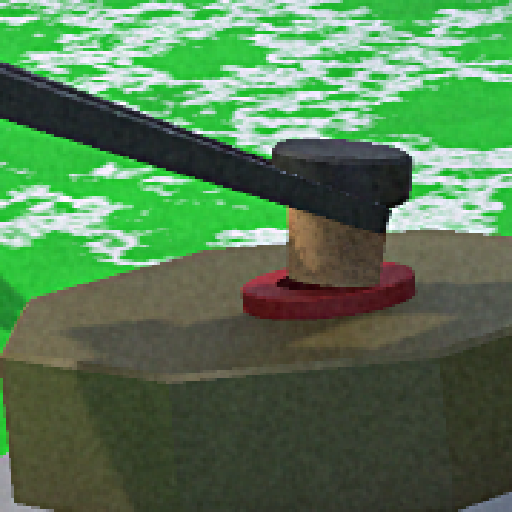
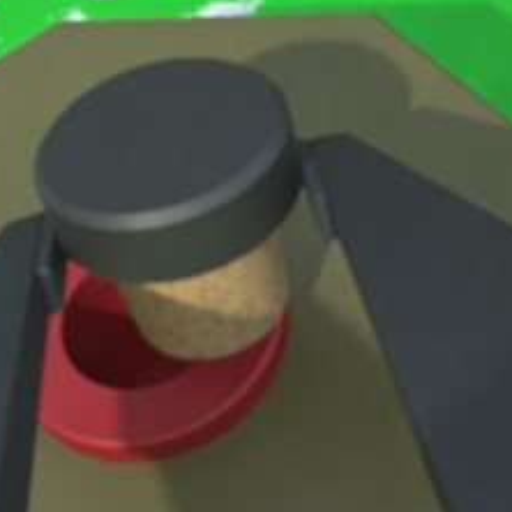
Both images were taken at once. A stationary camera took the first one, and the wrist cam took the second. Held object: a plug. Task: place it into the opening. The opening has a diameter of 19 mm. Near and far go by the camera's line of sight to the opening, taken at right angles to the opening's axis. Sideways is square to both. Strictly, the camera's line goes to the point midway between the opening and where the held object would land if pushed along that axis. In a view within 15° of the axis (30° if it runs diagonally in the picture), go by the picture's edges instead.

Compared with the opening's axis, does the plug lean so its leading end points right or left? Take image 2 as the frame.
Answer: left

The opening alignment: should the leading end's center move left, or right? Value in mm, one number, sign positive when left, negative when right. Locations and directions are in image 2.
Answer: +7.6

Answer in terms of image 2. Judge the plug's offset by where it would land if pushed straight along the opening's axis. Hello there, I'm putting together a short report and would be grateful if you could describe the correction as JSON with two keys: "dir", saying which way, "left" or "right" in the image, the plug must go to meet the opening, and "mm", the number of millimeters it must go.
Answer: {"dir": "left", "mm": 7.6}

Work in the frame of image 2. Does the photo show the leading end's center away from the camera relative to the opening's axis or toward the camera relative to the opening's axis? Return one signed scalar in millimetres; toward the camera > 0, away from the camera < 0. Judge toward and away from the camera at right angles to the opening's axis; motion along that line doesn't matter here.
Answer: +3.6

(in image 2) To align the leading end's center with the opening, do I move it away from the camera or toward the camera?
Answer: away

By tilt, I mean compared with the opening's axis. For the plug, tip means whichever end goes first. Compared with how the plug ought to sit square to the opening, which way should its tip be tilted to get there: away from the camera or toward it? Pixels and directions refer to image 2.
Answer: Away from the camera

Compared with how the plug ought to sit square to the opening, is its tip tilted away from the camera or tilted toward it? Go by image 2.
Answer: Toward it

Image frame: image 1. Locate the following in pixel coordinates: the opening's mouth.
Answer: x=327, y=278

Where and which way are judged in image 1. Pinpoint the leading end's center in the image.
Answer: x=333, y=278

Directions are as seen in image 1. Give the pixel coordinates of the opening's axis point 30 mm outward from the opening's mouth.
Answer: x=310, y=117

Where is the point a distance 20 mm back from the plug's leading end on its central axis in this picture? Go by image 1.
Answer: x=341, y=168

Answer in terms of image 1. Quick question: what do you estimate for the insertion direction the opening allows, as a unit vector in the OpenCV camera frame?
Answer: [0.10, 0.99, 0.03]

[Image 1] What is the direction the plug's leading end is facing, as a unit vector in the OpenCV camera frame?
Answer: [-0.07, 1.00, 0.01]

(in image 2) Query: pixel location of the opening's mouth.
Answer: x=141, y=314

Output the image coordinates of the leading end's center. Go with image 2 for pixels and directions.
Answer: x=212, y=299

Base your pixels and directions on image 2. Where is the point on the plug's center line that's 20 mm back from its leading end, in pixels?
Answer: x=165, y=159

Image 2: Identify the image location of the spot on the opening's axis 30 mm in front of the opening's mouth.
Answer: x=50, y=139

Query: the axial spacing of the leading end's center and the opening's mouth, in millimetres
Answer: 1.6 mm

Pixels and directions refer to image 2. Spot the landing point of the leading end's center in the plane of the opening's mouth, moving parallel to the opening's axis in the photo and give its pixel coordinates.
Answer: x=215, y=307

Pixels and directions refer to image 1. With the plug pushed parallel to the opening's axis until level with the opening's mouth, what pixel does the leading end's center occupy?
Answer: x=334, y=287

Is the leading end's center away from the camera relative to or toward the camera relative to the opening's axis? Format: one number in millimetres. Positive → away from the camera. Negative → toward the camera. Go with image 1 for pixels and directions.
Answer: -8.3

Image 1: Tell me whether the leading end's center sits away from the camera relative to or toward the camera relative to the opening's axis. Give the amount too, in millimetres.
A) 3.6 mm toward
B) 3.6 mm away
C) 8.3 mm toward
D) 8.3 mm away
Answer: C
